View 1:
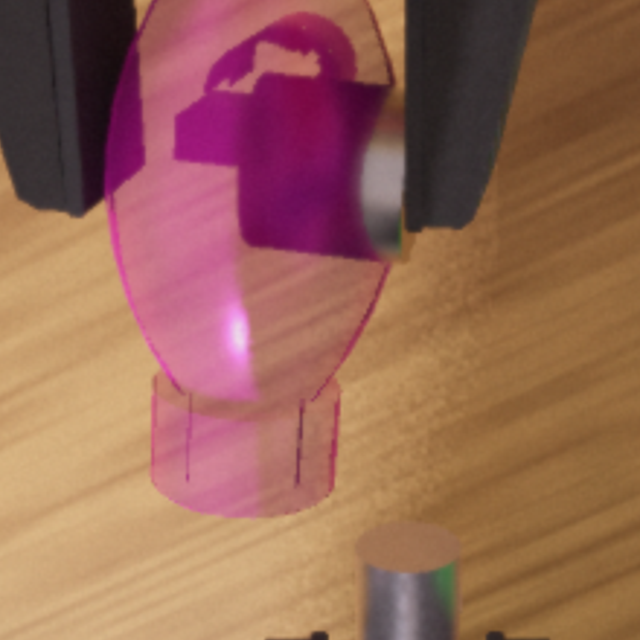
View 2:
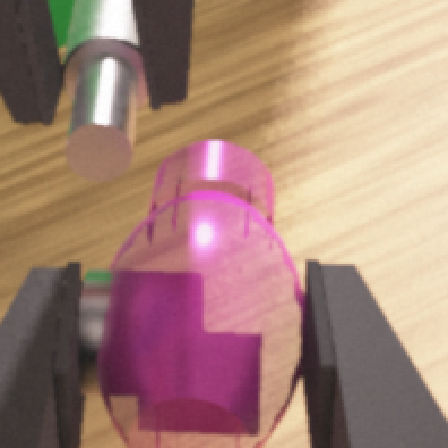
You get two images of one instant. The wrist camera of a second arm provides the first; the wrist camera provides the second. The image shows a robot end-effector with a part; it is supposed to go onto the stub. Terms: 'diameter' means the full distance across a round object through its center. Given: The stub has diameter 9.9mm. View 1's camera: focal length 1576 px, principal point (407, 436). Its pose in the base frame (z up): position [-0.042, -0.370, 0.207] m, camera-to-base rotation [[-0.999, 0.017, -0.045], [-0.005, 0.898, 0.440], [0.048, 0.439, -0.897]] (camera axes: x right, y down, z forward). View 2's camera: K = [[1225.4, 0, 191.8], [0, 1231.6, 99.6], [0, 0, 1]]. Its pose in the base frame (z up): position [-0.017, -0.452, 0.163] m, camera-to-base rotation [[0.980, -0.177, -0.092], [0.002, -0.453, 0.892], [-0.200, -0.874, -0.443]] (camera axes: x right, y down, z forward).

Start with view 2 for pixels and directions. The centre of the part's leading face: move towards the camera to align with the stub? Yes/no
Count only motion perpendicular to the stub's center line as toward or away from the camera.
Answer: Yes
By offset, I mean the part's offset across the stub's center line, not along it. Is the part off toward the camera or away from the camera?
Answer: away from the camera
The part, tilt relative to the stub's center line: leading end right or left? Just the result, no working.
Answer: Right
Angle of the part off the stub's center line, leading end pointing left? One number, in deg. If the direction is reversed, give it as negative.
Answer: -4.2
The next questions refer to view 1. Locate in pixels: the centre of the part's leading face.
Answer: (243, 478)
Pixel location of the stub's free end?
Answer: (408, 546)
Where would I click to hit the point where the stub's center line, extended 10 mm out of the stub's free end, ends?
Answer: (408, 448)
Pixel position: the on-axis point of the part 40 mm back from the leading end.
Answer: (262, 57)
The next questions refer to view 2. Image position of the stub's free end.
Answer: (98, 152)
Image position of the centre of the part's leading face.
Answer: (213, 191)
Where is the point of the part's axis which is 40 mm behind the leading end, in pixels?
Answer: (194, 387)
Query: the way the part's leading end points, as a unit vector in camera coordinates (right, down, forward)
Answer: [0.07, -0.50, 0.86]
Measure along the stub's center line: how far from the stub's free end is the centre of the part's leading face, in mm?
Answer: 3.5 mm
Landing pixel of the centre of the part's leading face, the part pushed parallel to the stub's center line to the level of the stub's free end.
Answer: (213, 178)
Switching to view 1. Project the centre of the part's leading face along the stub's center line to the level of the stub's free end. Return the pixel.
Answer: (244, 511)
